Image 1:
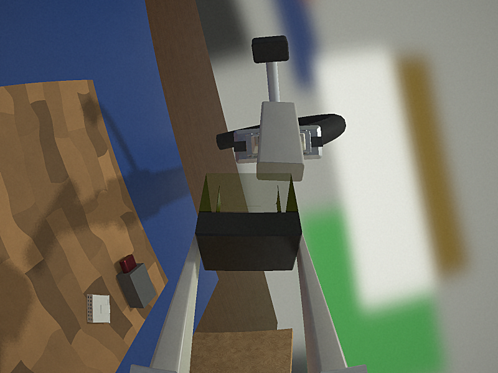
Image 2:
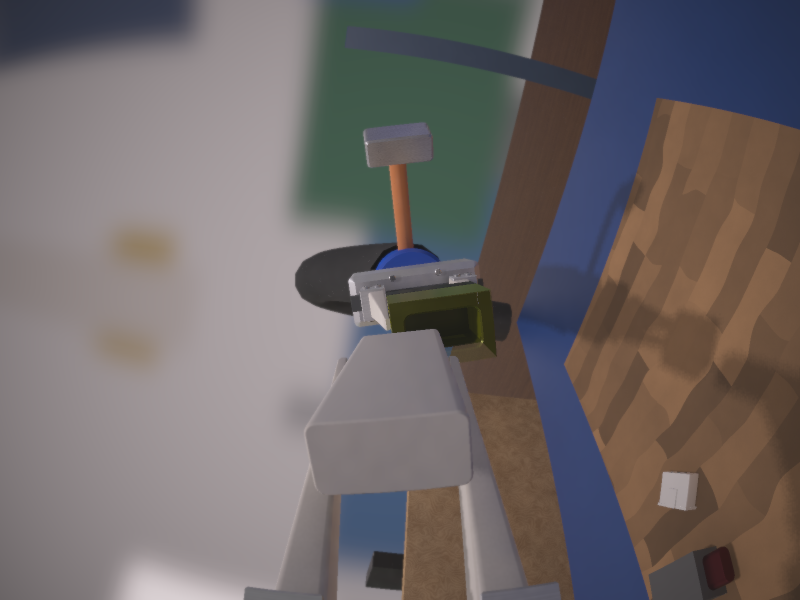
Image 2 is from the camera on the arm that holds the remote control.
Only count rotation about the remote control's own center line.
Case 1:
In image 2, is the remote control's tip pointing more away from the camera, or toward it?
away

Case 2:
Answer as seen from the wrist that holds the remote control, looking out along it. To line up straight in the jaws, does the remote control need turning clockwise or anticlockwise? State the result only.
clockwise

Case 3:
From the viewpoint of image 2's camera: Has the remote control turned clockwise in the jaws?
no
